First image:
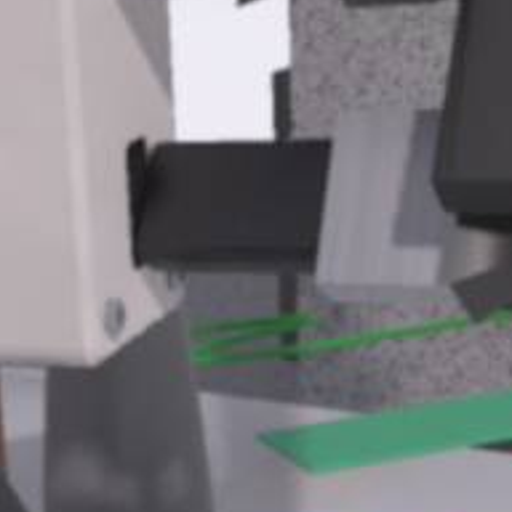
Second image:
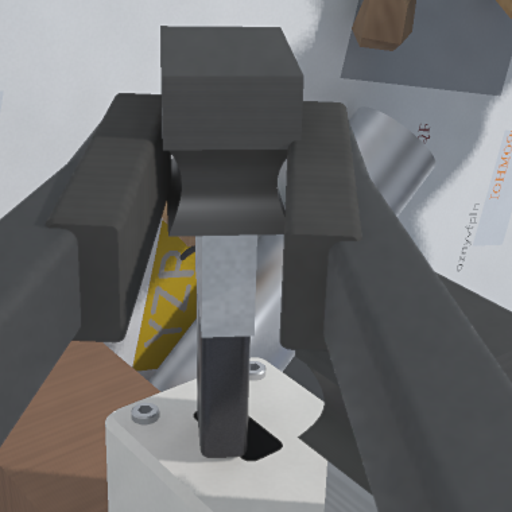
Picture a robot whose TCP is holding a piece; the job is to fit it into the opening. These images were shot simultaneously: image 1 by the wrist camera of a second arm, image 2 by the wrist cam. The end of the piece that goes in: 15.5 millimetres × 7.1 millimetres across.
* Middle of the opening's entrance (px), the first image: [139, 203]
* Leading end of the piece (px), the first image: [152, 206]
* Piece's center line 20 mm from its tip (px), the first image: [313, 206]
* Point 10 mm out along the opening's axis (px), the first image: [218, 203]
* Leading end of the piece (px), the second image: [221, 428]
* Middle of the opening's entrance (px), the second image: [237, 429]
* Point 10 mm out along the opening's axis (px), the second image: [238, 374]
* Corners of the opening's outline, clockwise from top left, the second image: [188, 413], [226, 398], [287, 446], [248, 464]
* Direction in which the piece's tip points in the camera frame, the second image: [-0.04, 0.92, 0.39]
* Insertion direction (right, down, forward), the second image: [-0.04, 0.92, 0.39]
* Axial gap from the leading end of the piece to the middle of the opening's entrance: 0.8 mm
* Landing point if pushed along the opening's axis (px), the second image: [221, 432]
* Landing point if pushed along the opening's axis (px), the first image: [146, 206]
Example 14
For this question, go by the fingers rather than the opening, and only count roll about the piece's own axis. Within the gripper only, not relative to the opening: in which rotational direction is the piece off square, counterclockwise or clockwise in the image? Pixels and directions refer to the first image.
Counterclockwise
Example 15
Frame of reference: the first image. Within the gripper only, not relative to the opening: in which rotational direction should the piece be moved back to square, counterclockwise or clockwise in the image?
Clockwise
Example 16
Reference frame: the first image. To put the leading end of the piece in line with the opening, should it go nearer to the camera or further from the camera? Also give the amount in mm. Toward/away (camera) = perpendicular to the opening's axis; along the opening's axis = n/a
2.5 mm nearer
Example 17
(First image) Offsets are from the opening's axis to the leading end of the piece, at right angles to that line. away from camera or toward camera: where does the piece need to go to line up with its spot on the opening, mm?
toward camera, 2.5 mm
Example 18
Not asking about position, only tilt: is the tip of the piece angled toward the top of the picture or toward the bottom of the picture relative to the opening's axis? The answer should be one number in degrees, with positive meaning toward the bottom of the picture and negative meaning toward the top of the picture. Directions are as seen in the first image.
0.0
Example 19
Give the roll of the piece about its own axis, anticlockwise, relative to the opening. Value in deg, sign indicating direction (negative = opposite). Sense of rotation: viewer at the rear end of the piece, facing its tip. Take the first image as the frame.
-31.8
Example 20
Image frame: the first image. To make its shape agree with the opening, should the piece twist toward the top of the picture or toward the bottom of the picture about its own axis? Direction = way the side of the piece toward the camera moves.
Down
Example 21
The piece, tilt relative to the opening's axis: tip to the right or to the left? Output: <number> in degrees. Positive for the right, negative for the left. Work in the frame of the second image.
0.0
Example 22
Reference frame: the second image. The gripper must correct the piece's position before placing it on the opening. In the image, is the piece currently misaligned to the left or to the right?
To the left
